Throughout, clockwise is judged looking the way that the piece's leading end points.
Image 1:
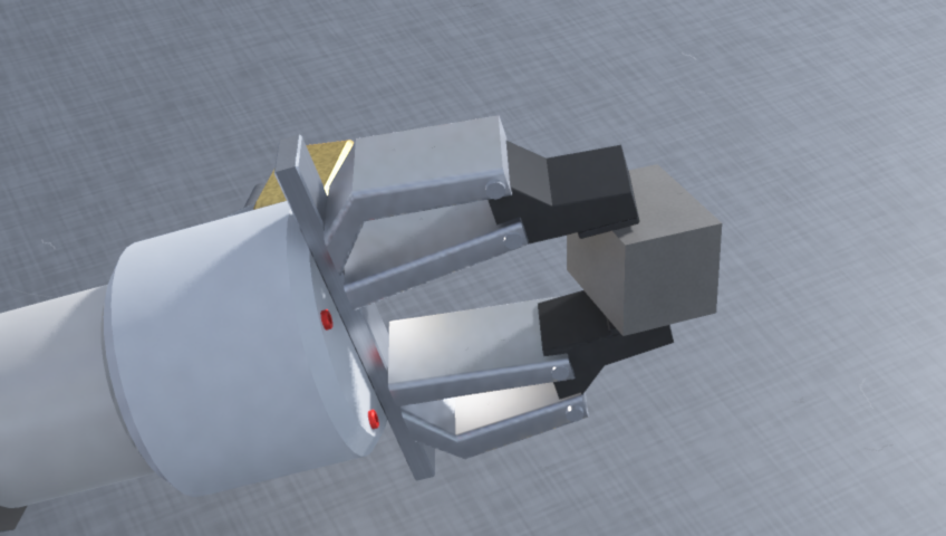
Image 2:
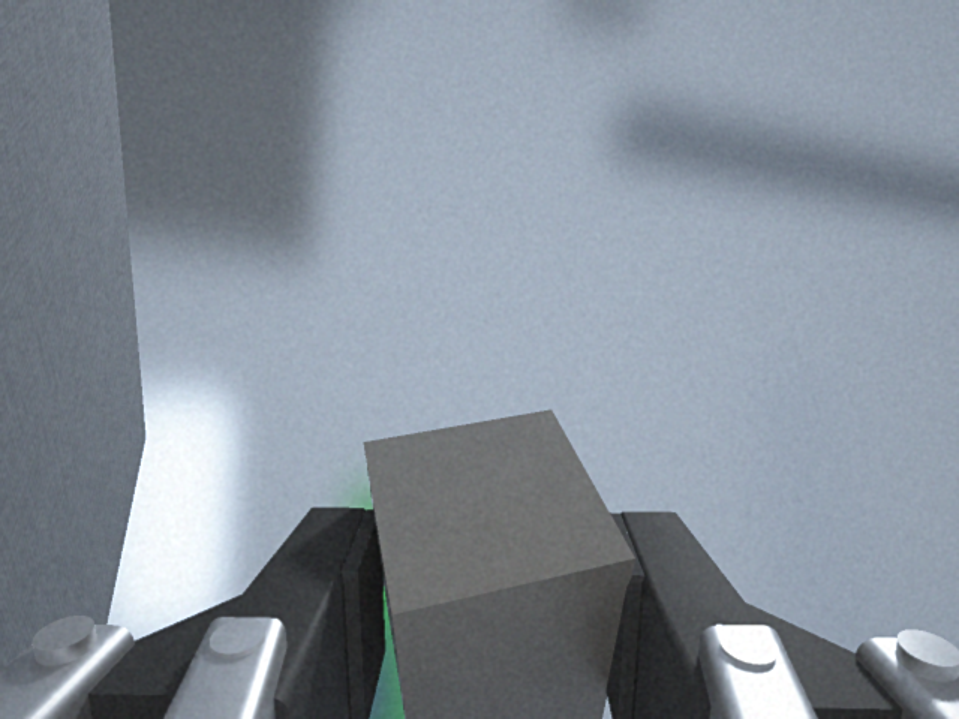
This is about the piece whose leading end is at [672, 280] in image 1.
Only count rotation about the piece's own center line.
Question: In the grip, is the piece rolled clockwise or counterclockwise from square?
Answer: counterclockwise
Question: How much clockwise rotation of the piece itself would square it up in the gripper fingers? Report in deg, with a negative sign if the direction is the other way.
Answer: 16
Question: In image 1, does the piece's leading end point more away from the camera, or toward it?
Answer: toward
